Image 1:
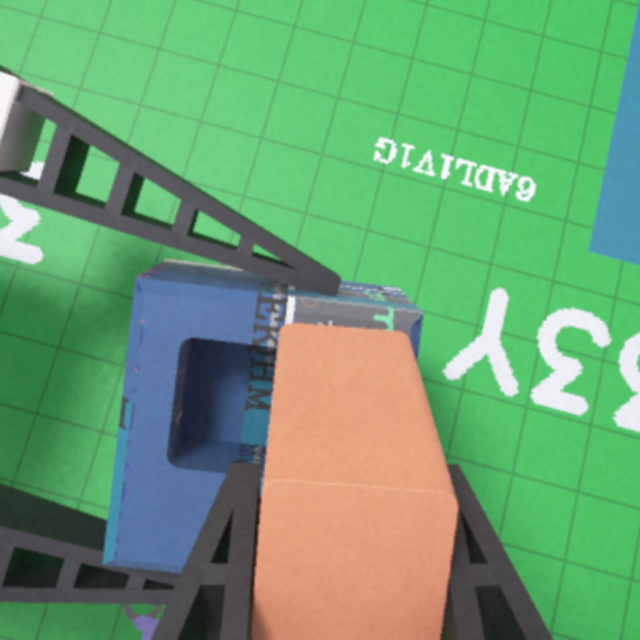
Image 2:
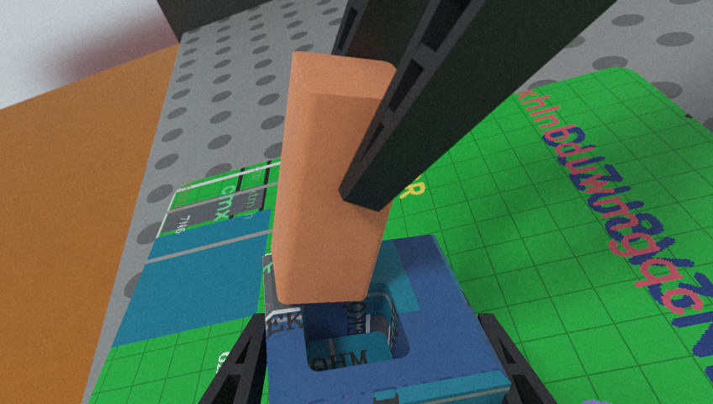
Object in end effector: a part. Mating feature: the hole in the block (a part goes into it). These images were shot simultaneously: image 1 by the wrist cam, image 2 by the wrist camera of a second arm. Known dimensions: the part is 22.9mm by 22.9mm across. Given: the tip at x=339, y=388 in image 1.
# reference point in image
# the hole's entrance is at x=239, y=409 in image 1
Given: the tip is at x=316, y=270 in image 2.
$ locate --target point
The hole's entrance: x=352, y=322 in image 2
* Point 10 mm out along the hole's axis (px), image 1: x=236, y=424
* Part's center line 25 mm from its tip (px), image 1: x=344, y=455
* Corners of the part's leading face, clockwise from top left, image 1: x=280, y=321, x=411, y=332, x=397, y=452, x=270, y=442
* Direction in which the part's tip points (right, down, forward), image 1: [0.00, -0.24, 0.97]
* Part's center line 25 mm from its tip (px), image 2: x=331, y=193
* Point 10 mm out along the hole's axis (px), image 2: x=352, y=294
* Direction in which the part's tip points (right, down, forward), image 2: [-0.19, 0.82, 0.55]
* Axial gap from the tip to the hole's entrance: 2.3 mm
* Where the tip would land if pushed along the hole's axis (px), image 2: x=317, y=276
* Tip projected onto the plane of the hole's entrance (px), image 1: x=339, y=385
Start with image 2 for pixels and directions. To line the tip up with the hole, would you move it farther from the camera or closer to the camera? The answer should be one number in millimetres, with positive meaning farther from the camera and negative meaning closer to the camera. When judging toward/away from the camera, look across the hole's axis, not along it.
-16.2
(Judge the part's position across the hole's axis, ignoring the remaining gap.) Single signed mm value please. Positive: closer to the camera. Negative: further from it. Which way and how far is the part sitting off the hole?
-16.2
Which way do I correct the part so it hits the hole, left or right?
right
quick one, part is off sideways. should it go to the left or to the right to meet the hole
to the right
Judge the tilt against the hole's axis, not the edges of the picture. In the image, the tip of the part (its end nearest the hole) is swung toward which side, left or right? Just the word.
left
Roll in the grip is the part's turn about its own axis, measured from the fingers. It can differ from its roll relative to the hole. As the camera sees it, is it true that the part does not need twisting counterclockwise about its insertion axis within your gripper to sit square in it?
No
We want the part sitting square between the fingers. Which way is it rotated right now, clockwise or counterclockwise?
Right now it's rotated clockwise, by 5°.
